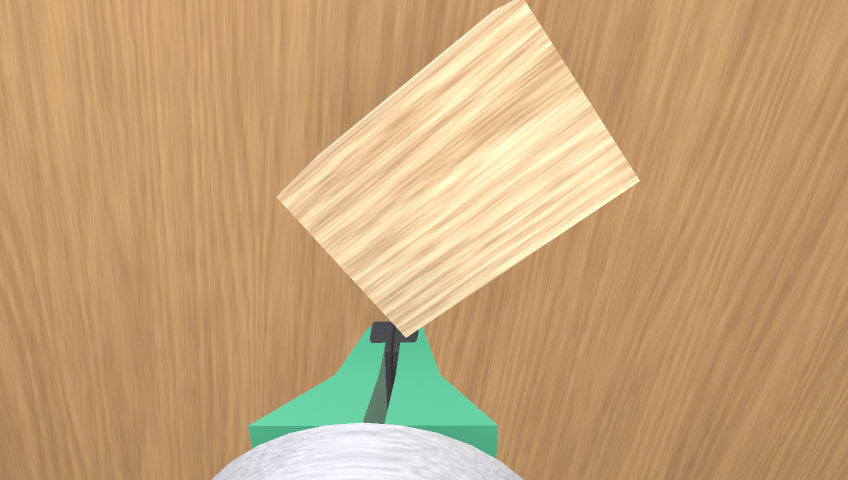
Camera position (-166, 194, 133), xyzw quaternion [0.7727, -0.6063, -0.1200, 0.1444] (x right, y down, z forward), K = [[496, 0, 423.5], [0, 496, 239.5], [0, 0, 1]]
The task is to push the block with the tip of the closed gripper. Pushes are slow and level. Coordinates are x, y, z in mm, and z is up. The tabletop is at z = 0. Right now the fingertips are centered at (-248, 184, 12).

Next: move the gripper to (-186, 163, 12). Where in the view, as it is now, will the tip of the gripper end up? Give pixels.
(531, 161)

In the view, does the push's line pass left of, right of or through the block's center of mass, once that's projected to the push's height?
Right of it

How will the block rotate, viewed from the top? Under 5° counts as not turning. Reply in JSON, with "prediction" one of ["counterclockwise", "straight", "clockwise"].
{"prediction": "counterclockwise"}

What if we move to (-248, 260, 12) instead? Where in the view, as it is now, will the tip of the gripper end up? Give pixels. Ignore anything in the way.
(126, 295)

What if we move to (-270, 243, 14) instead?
(181, 375)
